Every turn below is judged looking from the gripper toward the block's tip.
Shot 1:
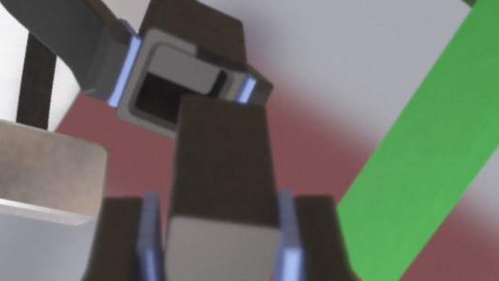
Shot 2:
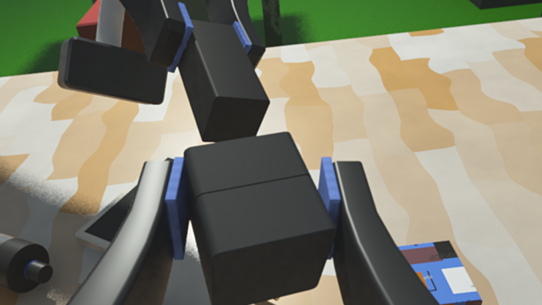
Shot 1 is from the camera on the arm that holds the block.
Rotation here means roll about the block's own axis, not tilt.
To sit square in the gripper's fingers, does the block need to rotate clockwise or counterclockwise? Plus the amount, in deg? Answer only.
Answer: counterclockwise, 10°
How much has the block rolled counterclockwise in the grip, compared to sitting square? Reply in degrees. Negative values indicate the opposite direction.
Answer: -10
